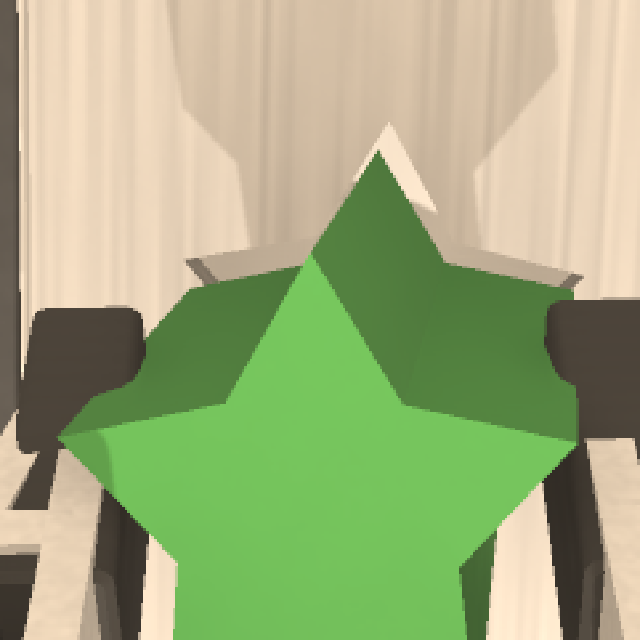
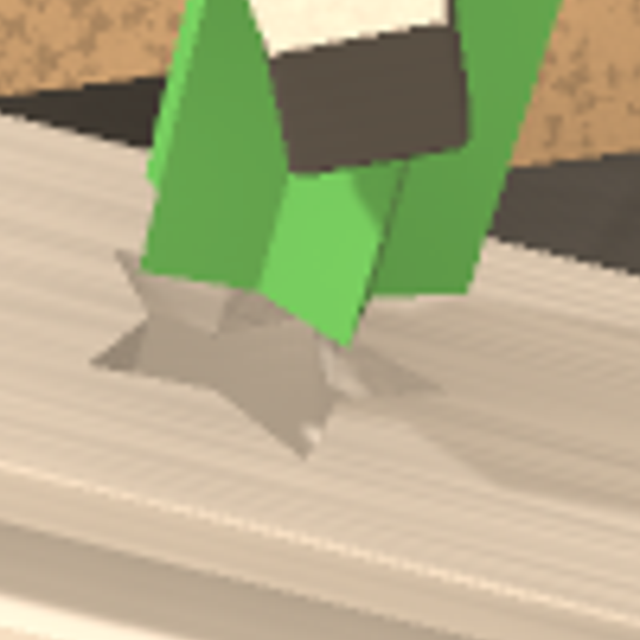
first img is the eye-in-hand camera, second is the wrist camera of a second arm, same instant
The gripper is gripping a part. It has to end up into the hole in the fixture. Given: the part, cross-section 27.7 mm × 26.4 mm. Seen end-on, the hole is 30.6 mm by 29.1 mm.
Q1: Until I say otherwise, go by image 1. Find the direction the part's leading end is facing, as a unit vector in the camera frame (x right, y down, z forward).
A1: [0.08, -0.26, 0.96]
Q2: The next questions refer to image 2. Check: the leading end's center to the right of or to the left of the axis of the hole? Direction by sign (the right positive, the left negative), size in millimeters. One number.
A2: 0
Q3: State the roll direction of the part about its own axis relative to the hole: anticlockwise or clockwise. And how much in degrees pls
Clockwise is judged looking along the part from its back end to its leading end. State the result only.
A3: 3° anticlockwise
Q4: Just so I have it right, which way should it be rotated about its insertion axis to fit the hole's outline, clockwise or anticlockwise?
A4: Clockwise
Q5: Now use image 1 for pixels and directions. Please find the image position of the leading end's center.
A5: (381, 350)
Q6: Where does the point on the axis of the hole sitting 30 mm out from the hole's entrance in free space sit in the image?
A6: (369, 433)
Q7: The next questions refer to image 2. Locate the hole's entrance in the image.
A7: (255, 343)
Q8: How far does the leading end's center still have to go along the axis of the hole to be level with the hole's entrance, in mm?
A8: 8 mm
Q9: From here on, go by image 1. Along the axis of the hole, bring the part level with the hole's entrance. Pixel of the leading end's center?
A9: (384, 326)
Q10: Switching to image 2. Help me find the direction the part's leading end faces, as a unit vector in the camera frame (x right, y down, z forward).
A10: [-0.20, 0.73, 0.65]
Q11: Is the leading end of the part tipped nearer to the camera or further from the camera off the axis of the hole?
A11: Nearer
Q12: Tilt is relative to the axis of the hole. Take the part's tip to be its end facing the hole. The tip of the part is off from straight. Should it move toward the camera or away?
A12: away
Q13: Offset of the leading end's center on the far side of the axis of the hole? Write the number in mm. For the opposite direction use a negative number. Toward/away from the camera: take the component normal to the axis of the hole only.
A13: 0
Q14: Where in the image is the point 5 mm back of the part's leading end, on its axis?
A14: (304, 195)
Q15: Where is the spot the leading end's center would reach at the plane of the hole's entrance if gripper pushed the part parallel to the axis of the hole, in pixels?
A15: (260, 346)
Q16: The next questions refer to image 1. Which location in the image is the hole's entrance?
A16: (381, 331)
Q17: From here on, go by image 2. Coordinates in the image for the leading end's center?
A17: (288, 253)
